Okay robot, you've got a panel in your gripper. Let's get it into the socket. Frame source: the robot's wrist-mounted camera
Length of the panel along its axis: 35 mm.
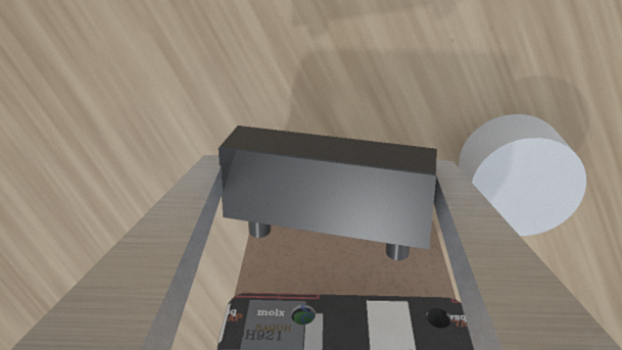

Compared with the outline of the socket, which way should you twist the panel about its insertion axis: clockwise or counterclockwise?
Twist it counterclockwise.

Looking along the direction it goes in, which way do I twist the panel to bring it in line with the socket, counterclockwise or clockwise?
Twist it 12° counterclockwise.

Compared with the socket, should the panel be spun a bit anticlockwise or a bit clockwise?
anticlockwise

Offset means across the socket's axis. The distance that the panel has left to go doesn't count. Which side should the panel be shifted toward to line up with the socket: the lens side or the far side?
the lens side

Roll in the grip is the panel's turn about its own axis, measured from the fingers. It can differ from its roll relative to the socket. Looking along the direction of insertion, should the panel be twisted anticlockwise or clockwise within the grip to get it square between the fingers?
anticlockwise

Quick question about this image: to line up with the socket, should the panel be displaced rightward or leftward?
It should be displaced rightward.

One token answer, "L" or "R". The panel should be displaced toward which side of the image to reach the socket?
R
